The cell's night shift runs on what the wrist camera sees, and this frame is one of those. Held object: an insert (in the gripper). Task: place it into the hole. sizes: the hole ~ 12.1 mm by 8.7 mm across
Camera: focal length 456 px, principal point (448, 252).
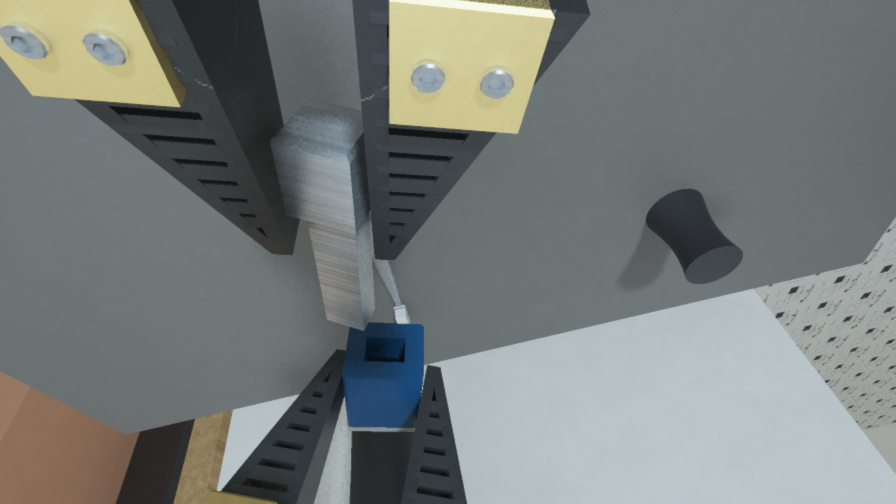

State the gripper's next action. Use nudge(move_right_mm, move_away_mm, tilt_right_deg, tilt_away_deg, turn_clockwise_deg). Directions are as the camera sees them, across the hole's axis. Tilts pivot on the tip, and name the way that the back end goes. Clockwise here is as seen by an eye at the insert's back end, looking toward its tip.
nudge(9.7, -5.0, 2, 5, -18)
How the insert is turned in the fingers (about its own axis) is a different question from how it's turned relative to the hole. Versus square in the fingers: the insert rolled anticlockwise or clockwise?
Clockwise
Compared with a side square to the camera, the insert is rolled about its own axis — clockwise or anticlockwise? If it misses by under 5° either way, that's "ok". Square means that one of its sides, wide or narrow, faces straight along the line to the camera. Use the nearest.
Clockwise
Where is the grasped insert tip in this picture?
(351, 314)
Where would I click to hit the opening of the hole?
(385, 349)
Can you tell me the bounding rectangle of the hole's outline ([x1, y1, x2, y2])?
[363, 336, 405, 362]
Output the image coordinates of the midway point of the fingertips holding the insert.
(337, 235)
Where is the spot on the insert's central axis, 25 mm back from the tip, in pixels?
(344, 259)
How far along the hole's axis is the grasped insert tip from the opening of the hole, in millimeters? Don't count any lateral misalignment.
11 mm
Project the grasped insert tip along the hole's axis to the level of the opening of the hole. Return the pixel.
(353, 337)
